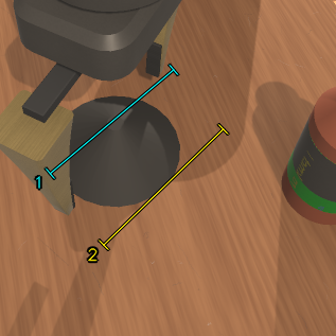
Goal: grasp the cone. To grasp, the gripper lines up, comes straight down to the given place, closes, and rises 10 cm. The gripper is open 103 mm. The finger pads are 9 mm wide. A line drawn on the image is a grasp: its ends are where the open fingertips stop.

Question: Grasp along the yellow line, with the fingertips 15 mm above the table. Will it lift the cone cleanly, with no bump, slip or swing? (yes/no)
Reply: no
